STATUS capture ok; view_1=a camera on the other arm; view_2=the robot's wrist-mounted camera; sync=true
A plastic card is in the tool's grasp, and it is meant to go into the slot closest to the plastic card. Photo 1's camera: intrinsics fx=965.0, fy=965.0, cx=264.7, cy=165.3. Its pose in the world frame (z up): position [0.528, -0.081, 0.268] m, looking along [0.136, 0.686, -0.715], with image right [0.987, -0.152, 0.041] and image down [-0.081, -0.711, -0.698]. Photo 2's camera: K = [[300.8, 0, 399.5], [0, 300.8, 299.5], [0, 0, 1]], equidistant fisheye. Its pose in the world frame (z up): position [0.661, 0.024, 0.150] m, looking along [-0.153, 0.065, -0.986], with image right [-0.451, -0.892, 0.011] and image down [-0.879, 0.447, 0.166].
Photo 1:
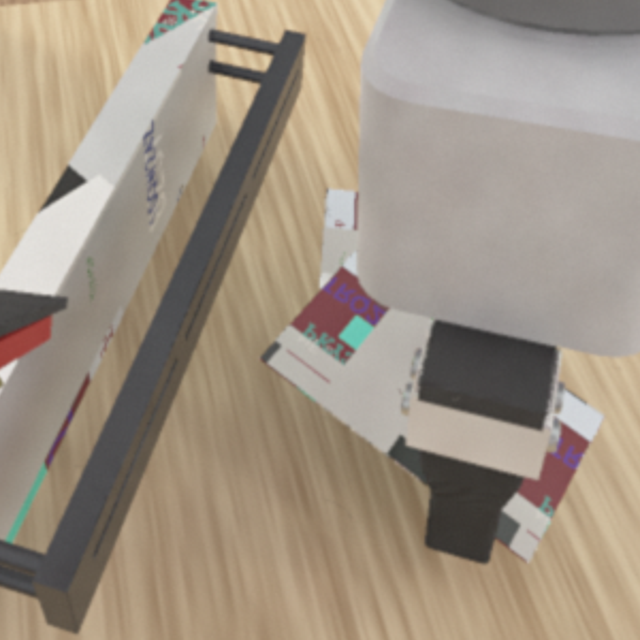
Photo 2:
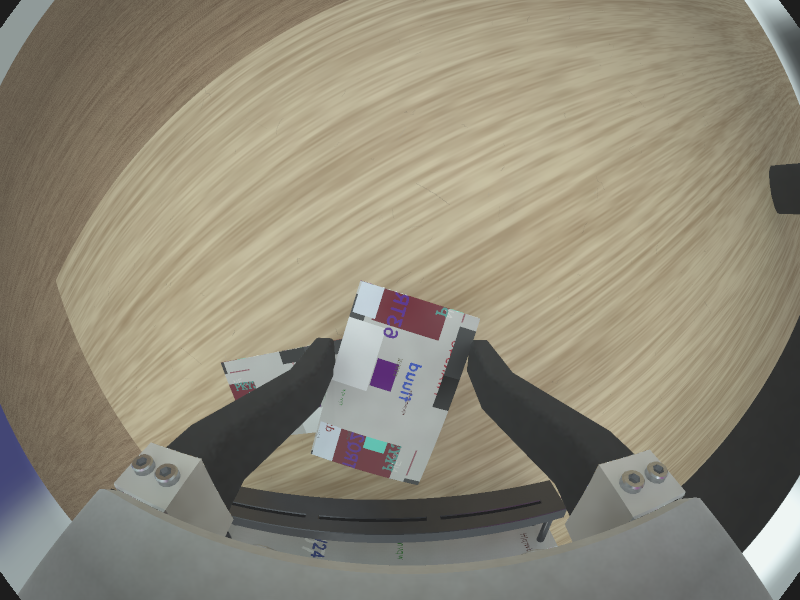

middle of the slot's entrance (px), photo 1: (218, 261)
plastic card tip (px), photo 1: (312, 298)
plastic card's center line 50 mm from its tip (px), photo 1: (456, 403)
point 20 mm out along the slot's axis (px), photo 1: (284, 278)
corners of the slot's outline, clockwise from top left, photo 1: (245, 194), (245, 198), (187, 337), (186, 333)
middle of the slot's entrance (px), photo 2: (371, 520)
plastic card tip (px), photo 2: (364, 471)
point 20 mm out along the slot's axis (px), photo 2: (368, 495)
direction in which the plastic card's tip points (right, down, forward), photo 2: [-0.30, 0.95, 0.00]
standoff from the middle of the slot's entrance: 28.6 mm
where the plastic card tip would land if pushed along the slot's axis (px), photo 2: (369, 508)
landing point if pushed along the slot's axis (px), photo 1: (219, 274)
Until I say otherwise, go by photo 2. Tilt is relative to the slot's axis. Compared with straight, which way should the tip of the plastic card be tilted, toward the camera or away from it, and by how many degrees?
Away from the camera, 6°
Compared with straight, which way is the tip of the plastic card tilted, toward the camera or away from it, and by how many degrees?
Toward the camera, 6°
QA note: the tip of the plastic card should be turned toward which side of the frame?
Right
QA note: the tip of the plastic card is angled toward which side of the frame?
Left
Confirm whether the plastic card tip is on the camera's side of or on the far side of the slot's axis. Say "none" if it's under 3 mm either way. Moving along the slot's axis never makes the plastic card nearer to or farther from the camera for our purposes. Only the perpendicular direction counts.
far side
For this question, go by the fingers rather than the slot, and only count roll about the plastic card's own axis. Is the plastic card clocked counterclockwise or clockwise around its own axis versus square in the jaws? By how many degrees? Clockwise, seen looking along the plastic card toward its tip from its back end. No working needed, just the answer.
counterclockwise, 1 deg
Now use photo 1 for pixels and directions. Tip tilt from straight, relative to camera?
5° away from the camera.
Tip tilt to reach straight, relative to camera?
5° toward the camera.
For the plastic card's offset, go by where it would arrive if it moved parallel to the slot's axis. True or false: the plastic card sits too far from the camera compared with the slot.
True
